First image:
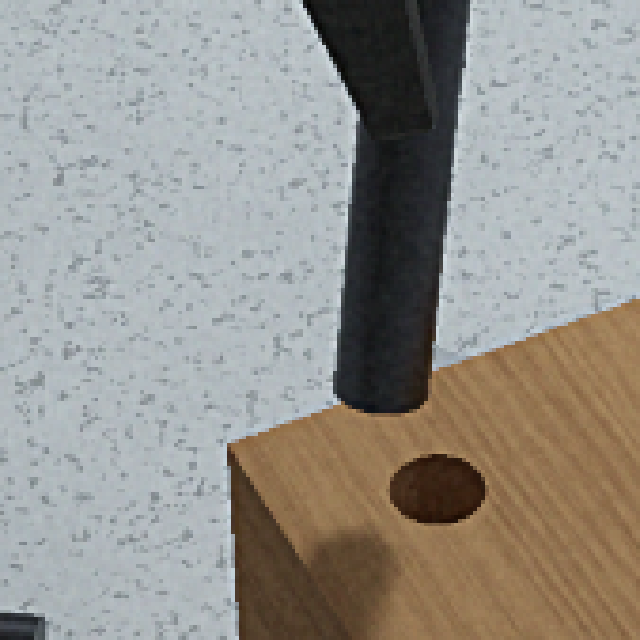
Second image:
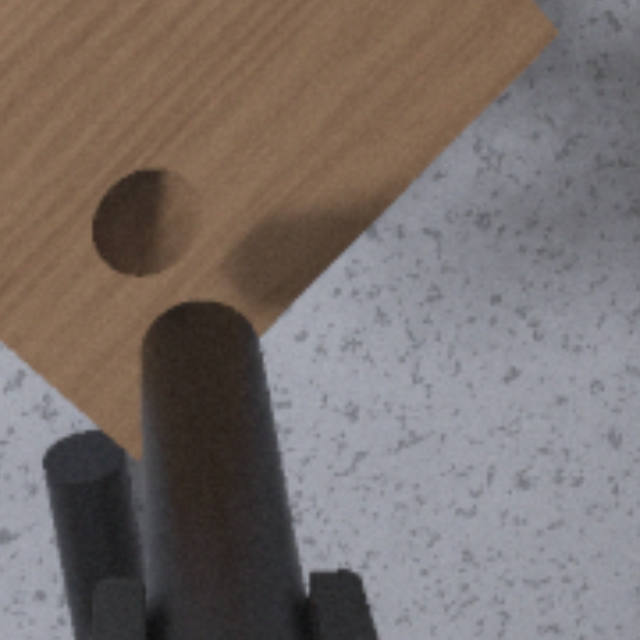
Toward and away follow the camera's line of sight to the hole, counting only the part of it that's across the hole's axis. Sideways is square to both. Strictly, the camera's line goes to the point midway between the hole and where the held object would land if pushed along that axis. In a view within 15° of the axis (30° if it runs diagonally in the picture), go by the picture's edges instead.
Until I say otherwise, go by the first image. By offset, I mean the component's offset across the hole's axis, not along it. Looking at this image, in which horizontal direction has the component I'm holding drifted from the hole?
To the left.
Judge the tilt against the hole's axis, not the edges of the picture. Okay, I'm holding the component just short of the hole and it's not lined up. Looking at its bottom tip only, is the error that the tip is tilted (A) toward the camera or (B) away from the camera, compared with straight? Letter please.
A
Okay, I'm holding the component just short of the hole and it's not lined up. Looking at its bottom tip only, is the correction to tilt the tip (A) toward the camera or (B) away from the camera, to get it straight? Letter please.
B
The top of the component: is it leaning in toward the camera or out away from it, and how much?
Out away from the camera, 17 degrees
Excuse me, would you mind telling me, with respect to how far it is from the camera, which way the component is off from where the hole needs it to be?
Too far from the camera
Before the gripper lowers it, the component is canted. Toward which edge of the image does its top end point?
Right
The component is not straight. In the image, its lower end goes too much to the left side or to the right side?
left
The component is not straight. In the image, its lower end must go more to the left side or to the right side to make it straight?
right
